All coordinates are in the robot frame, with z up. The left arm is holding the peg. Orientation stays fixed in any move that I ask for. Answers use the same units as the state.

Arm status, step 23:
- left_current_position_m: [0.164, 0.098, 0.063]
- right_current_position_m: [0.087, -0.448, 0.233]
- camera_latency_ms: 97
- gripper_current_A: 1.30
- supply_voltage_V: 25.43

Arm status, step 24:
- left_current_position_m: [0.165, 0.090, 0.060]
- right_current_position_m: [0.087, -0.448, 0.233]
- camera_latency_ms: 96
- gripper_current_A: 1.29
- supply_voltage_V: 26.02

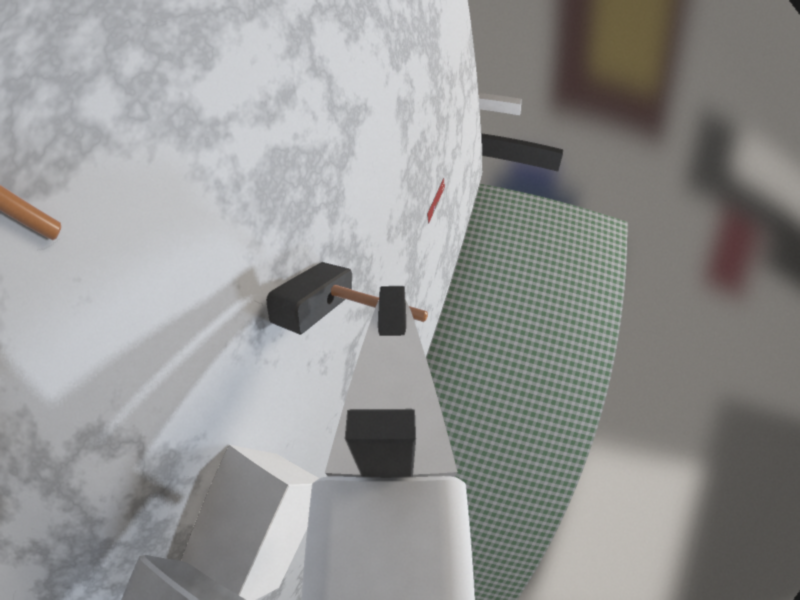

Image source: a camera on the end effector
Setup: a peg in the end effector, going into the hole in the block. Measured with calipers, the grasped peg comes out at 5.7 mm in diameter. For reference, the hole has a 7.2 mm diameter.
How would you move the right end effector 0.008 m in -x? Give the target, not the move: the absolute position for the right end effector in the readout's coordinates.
[0.079, -0.448, 0.233]

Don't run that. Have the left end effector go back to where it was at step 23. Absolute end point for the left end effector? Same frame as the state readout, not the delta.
[0.164, 0.098, 0.063]

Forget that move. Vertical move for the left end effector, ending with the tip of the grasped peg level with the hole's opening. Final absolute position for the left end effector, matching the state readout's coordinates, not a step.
[0.165, 0.090, 0.055]
